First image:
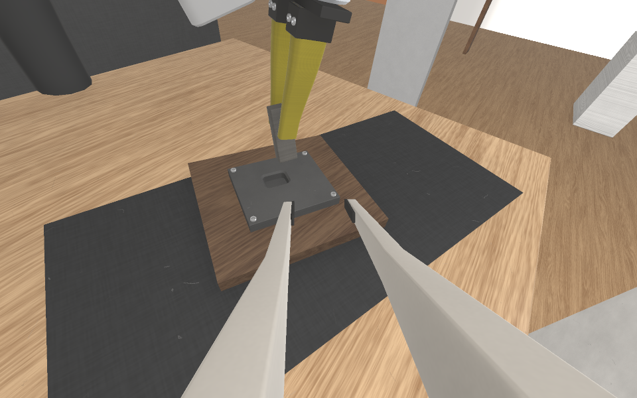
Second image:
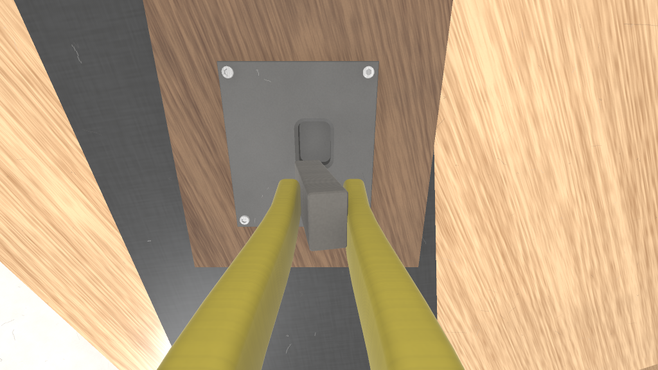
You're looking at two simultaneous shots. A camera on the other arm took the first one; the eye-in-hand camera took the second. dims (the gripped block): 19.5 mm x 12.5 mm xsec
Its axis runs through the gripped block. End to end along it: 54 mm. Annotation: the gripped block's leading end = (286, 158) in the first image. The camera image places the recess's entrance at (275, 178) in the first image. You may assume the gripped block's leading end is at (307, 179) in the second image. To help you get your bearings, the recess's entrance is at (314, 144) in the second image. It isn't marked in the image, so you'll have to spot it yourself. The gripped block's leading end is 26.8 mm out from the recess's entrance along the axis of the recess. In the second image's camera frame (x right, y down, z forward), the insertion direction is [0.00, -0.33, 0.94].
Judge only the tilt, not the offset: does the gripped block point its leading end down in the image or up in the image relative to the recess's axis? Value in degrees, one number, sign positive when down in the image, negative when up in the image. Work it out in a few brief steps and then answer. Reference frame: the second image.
Leading end at (307, 179)
50 mm back along its center line: (326, 217)
If it were straight, that would be at (296, 227)
The difference has a component of 8.8 px up in the image
At about 2.77 px/mm, that's 8.8 / 2.77 = 3.2 mm
Its back end leans asin(3.2 / 50) = 4° that way, so its leading end points down in the image
=> 4

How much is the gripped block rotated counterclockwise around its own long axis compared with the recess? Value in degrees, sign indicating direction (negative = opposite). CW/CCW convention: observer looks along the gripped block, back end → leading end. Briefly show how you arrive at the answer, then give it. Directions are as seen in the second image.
Across its leading end, its midline runs from (296, 180) to (319, 178)
Matched to the recess, that would run from (296, 180) to (319, 178)
So it's rolled about 0°
=> 0

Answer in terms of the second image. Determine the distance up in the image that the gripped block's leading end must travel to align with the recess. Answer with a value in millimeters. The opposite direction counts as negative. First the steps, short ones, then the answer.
Leading end at (307, 179), recess at (314, 144)
Gap along the axis ≈ 26.8 mm
Pushed straight in, it lands at (311, 165)
Its miss has a component of 20.8 px down in the image
Scale that way ≈ 1.68 px/mm
Offset = 20.8 / 1.68 = 12.4 mm
=> 12.4

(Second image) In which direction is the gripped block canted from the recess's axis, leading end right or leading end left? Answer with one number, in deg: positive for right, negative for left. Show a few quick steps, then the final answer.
Leading end at (307, 179)
50 mm back along its center line: (326, 217)
If it were straight, that would be at (296, 227)
The difference has a component of 30.0 px right
At about 3.09 px/mm, that's 30.0 / 3.09 = 9.7 mm
Its back end leans asin(9.7 / 50) = 11° that way, so its leading end points left
=> -11

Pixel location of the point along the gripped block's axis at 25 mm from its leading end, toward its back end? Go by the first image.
(283, 135)

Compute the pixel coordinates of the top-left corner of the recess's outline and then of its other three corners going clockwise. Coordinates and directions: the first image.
(261, 176), (283, 170), (289, 181), (267, 187)

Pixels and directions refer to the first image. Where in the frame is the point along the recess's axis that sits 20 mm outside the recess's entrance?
(274, 164)

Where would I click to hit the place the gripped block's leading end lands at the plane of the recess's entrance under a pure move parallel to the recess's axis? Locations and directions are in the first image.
(287, 177)

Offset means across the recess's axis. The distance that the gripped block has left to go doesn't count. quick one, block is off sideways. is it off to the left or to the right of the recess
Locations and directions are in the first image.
to the right

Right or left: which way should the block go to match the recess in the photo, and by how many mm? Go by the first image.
Left, 12.4 mm
